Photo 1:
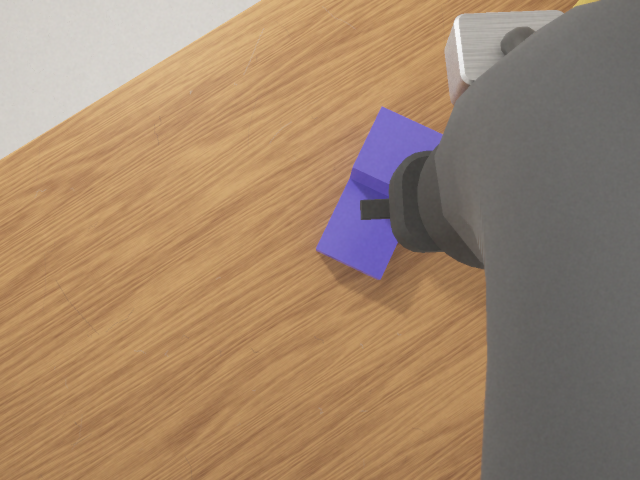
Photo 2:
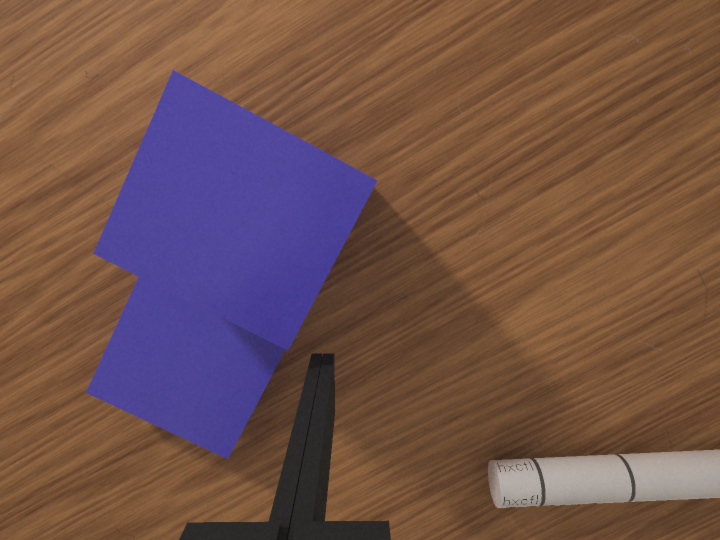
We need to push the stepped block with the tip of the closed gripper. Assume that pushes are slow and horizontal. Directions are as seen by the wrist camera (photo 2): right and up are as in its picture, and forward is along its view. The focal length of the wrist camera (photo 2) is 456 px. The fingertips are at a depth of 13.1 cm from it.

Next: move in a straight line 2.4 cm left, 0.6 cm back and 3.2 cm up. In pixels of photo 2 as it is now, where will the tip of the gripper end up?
(234, 270)

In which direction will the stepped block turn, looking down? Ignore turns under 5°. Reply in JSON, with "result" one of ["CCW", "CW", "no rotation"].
{"result": "CCW"}
